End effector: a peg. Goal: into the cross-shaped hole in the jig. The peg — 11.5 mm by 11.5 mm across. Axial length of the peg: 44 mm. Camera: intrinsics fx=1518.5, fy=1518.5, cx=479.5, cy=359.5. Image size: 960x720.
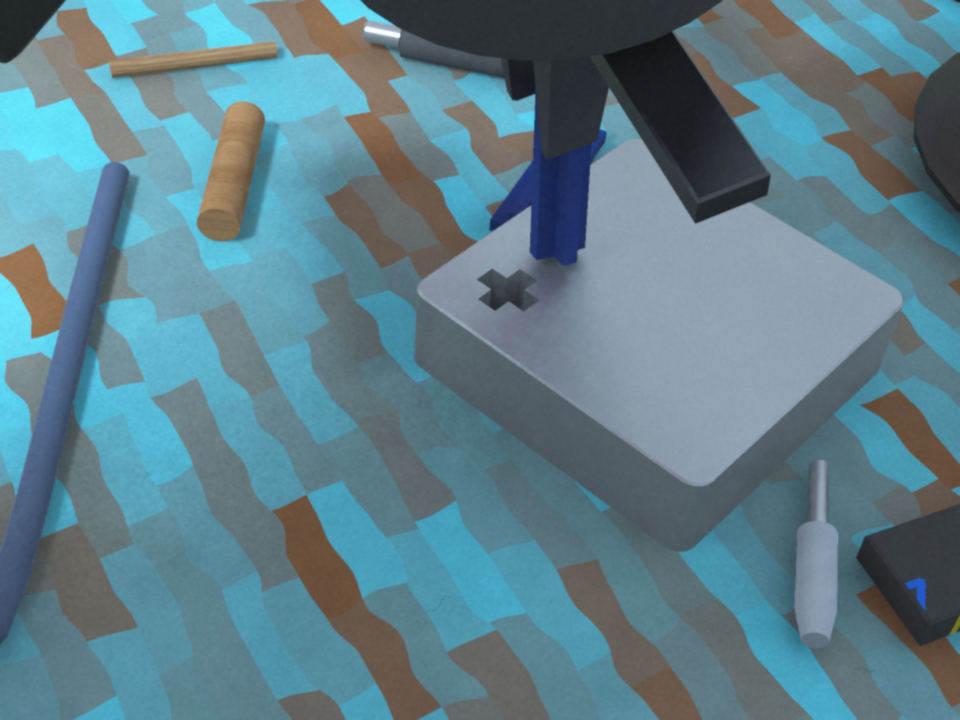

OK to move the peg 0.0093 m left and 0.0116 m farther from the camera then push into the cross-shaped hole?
No. That move goes the wrong way. Swing the peg's back end 4° right and 9° closer to the camera, pivoting on its leading end. Twist it 23° counterclockwise, as seen from its back end. Move the peg 0.0093 m left and 0.0116 m closer to the camera. Then slide it straight in.

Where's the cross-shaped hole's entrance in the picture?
(507, 289)

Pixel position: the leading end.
(557, 250)

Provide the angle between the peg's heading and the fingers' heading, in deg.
23

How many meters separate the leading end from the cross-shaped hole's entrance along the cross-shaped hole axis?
0.0020 m

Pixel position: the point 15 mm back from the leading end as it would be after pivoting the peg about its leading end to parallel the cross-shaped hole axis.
(564, 195)

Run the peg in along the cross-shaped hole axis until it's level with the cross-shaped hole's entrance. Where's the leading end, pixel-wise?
(556, 257)

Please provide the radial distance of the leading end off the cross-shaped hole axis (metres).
0.0149
